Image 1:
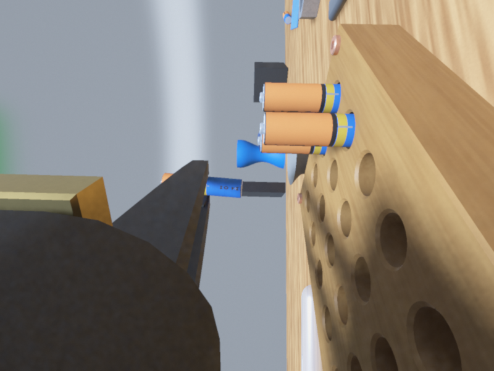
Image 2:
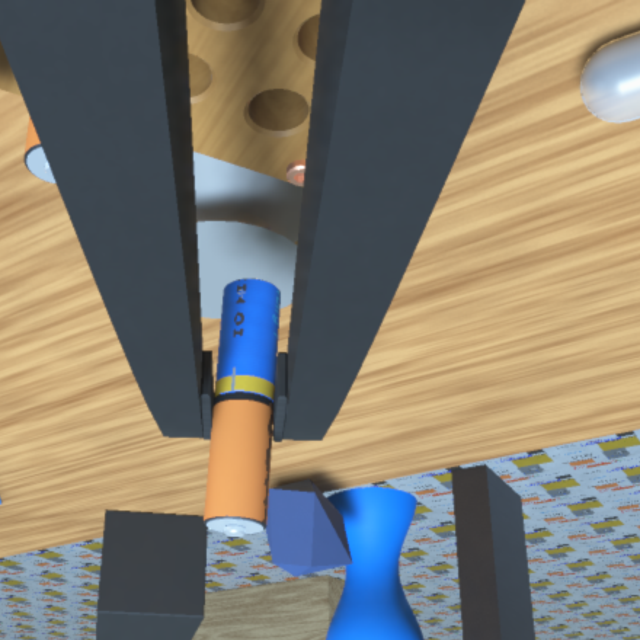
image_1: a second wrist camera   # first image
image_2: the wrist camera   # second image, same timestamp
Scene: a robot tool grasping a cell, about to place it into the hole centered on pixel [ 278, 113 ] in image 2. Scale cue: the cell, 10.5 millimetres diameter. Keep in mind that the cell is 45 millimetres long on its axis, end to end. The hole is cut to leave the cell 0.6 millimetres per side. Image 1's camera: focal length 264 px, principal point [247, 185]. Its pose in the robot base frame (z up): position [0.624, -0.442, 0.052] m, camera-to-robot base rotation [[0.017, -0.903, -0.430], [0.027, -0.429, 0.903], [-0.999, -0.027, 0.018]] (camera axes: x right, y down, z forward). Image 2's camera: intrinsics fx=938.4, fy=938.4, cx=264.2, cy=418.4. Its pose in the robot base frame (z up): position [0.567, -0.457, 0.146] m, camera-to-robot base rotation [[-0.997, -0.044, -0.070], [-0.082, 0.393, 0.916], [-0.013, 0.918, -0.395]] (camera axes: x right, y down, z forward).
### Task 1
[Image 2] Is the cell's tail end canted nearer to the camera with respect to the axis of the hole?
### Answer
no

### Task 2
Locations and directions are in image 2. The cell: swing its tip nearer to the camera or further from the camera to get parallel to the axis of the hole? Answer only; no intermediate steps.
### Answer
further

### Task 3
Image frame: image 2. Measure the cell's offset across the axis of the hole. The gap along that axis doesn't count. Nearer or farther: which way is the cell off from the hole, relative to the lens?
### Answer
Farther

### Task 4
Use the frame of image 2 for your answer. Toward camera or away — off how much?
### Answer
6 mm away from the camera.

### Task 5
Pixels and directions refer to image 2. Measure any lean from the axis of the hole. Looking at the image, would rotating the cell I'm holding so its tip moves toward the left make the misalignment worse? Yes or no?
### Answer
No
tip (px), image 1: [241, 188]
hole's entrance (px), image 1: [307, 202]
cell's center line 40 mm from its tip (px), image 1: [171, 182]
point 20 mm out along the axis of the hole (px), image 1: [270, 201]
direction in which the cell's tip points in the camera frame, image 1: [1.00, 0.08, -0.04]
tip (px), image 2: [252, 291]
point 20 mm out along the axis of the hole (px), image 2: [277, 200]
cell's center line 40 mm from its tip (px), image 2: [236, 503]
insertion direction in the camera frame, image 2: [0.01, -0.92, 0.40]
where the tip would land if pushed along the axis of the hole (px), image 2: [255, 134]
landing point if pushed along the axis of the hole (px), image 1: [306, 190]

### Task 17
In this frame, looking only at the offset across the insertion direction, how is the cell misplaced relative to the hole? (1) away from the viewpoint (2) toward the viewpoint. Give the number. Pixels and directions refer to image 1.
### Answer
1

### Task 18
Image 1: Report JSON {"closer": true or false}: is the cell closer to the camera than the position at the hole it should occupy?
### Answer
{"closer": false}
